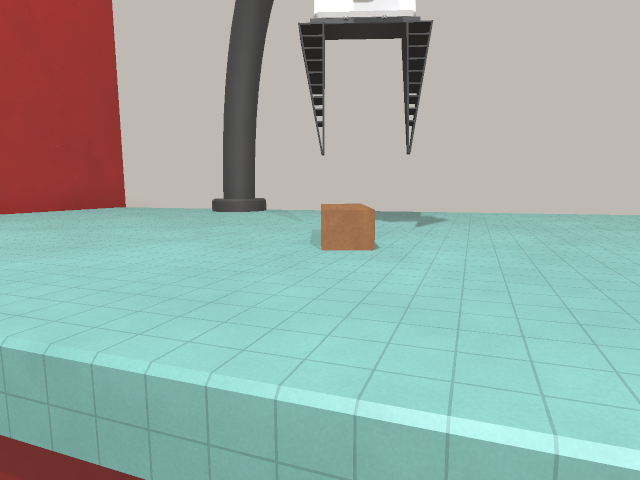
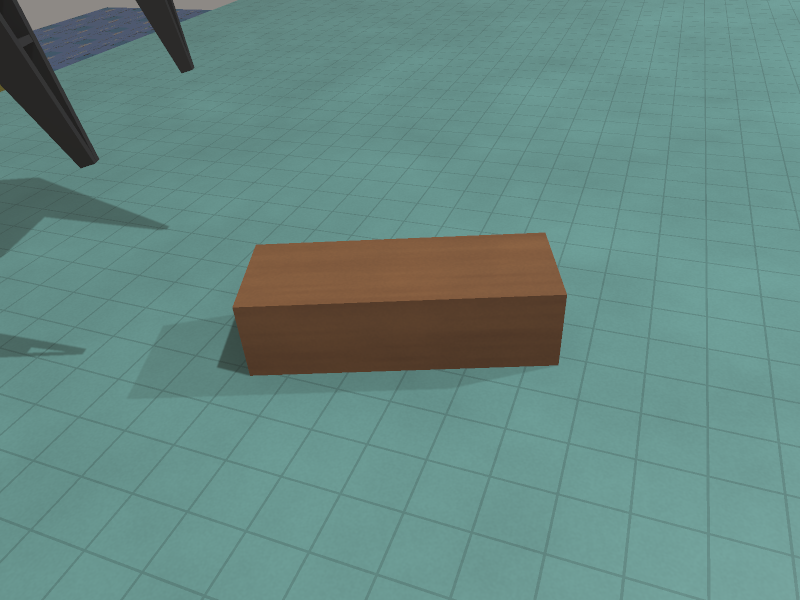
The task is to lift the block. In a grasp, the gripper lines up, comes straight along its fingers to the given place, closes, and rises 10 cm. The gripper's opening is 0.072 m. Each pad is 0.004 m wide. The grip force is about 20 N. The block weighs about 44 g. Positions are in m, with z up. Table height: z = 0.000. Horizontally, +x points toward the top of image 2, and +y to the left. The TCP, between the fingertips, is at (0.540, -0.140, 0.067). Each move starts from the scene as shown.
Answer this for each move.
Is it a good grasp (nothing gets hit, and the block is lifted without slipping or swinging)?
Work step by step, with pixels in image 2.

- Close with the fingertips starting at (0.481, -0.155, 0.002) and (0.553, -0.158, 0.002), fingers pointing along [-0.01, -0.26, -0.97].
Open fingertips: (203, 421) and (262, 272)
Their height above the table: 0.002 m
Way in: clear.
Between the pads: nothing. They close 0.005 m to the side of it.
Answer: No

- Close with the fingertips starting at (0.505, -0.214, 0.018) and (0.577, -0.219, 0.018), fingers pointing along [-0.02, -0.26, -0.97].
Open fingertips: (418, 311) and (428, 195)
Their height above the table: 0.018 m
Way in: a finger hits the block at (402, 294).
Answer: No

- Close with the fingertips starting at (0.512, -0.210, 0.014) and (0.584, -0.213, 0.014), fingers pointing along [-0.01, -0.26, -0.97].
Open fingertips: (406, 305) and (412, 194)
Their height above the table: 0.014 m
Way in: a finger hits the block at (388, 280).
Answer: No

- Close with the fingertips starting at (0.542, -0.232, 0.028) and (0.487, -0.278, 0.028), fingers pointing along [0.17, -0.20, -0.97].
Open fingertips: (471, 212) and (681, 309)
Their height above the table: 0.028 m
Way in: clear.
Between the pads: nothing. They close 0.003 m short of it.
Answer: No

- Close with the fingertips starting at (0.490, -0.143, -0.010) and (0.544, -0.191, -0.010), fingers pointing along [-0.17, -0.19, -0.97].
Open fingertips: (178, 427) and (354, 310)
Their height above the table: -0.010 m
Way in: a finger hits the table at (156, 399).
Answer: No
